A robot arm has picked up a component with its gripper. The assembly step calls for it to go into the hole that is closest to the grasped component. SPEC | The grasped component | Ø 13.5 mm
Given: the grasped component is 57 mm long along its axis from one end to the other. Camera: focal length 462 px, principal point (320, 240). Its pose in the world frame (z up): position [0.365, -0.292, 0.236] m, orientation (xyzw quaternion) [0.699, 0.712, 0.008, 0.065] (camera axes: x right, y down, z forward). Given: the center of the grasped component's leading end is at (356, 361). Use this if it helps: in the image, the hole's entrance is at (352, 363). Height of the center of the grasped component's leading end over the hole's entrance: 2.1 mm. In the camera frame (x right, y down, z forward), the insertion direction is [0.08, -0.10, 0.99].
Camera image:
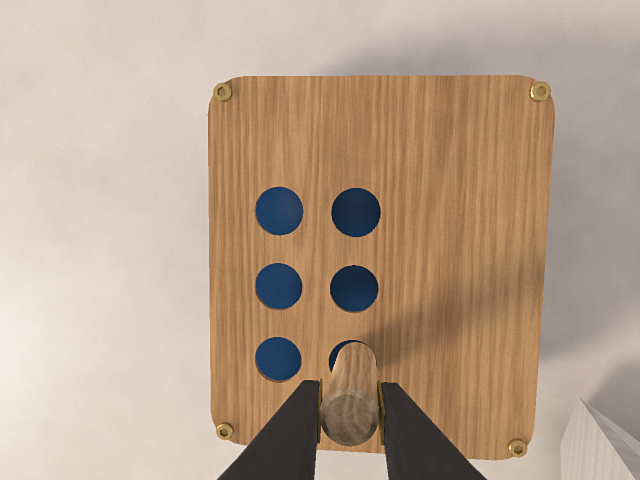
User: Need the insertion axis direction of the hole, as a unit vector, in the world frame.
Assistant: [0.00, 0.00, -1.00]
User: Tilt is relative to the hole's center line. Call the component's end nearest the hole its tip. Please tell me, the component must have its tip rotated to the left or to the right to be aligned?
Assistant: To the left.
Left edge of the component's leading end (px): (341, 360)
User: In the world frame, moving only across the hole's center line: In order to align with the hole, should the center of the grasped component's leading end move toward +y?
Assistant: No
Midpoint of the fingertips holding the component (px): (349, 393)
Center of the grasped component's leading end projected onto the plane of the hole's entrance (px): (356, 358)
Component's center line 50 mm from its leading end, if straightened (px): (355, 436)
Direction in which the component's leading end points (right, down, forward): [0.11, 0.04, 0.99]
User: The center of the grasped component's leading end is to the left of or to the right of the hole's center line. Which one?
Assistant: Right
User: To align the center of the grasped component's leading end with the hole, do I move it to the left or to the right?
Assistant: Left
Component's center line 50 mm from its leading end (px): (349, 407)
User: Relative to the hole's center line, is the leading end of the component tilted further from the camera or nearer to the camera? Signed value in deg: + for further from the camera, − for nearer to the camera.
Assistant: 8.0
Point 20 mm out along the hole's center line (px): (351, 387)
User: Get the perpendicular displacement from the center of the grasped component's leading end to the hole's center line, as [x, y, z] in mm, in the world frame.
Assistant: [1.7, -1.3, 0.0]
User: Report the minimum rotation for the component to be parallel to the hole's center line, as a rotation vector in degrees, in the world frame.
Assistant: [-2, 8, 0]
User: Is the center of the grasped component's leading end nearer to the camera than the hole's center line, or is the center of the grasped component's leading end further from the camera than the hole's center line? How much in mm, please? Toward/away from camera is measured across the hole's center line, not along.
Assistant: Nearer, 2 mm
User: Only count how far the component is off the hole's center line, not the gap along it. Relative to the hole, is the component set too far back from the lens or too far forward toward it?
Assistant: Too far forward toward the lens, 2 mm.
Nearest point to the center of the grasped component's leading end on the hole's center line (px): (352, 365)
